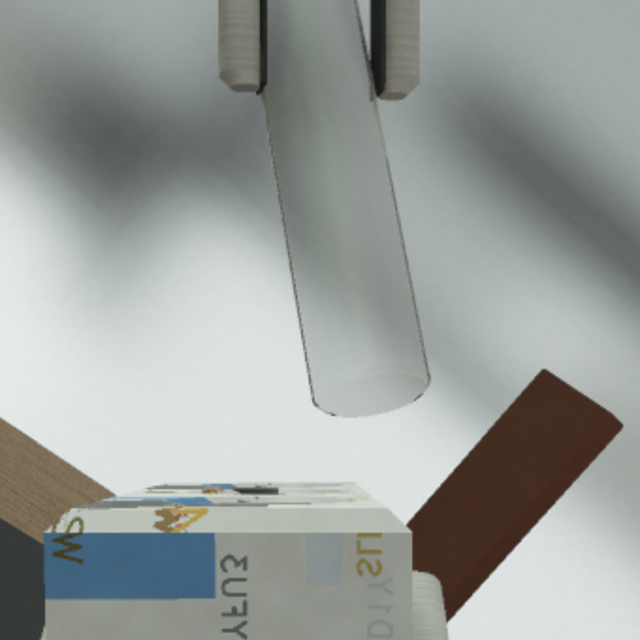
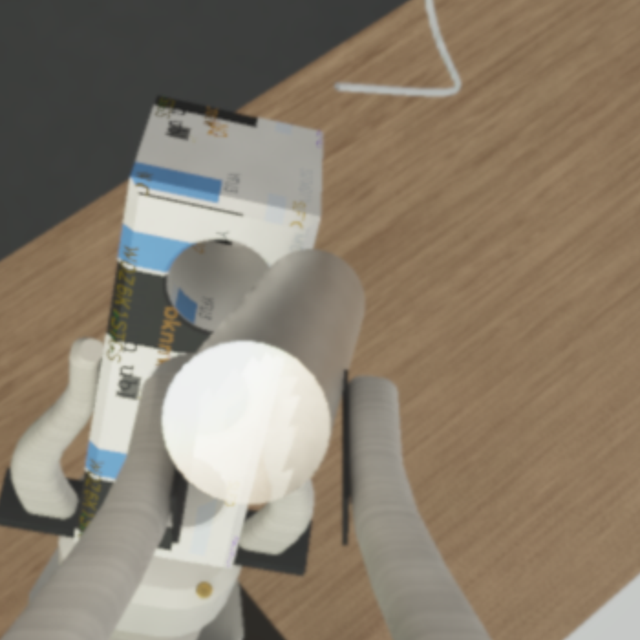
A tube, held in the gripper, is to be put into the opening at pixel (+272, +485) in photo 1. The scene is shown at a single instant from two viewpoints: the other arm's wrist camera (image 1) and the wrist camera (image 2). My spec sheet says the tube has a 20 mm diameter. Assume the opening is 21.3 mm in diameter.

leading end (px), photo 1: (372, 396)
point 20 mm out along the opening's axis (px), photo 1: (271, 357)
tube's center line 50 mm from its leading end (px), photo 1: (324, 132)
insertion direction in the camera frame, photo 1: [0.00, 1.00, 0.10]
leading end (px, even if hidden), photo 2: (311, 302)
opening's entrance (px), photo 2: (220, 288)
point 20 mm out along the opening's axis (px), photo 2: (212, 344)
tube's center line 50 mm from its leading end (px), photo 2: (278, 363)
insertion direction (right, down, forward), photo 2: [-0.02, -0.55, 0.83]
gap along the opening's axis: 14.3 mm
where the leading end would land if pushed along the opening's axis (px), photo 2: (312, 263)
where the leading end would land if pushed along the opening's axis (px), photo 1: (372, 483)
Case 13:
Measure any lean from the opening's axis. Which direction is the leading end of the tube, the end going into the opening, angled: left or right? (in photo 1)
right
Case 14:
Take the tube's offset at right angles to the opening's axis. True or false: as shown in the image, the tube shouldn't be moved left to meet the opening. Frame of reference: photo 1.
False
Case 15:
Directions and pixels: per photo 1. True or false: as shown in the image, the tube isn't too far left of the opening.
True
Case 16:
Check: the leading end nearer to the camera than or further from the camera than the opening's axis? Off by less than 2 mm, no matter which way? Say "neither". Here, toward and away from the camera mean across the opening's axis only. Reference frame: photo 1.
further
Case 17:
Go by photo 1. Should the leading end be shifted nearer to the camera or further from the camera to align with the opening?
nearer
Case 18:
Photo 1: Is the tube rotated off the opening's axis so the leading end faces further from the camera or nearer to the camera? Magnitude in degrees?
nearer, 20°
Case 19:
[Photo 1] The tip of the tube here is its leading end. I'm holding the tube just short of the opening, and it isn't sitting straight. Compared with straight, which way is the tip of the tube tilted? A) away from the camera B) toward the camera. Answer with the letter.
B
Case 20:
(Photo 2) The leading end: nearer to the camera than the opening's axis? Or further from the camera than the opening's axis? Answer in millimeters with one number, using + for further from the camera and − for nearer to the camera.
-7.7
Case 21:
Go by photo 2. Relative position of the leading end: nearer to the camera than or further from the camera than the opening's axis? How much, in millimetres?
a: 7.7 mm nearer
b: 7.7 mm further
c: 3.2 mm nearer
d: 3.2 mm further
a
